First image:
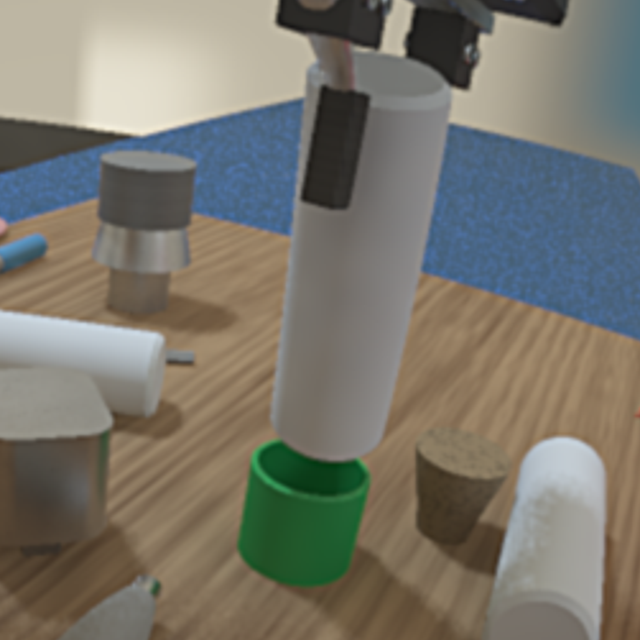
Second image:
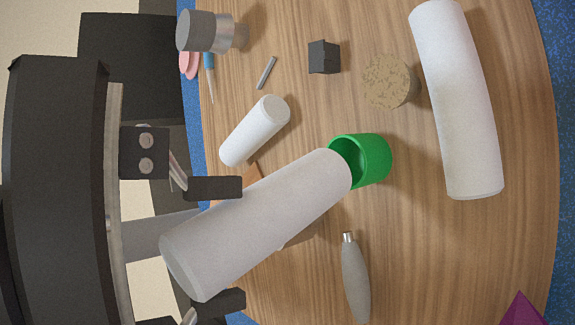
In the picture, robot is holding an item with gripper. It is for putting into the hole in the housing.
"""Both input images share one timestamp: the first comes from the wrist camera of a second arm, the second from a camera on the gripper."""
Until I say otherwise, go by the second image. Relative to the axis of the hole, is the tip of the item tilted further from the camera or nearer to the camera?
further

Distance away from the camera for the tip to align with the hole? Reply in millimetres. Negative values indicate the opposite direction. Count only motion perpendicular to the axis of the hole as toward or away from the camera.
2.5

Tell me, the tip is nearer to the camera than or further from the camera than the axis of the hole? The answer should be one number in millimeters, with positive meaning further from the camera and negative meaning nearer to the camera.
-2.5

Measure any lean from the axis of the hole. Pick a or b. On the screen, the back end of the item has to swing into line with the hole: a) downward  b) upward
b

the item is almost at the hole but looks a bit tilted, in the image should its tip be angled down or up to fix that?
its tip should be angled down.
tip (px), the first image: [326, 425]
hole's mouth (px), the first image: [311, 466]
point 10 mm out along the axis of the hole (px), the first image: [318, 434]
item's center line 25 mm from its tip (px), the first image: [340, 349]
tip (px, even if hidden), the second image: [330, 172]
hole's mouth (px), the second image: [343, 162]
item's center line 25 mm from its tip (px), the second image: [301, 191]
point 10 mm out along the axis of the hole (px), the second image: [332, 164]
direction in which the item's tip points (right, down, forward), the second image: [0.66, -0.37, 0.65]
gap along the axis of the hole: 15.2 mm
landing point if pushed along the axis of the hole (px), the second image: [348, 168]
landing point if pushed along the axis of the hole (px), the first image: [316, 475]
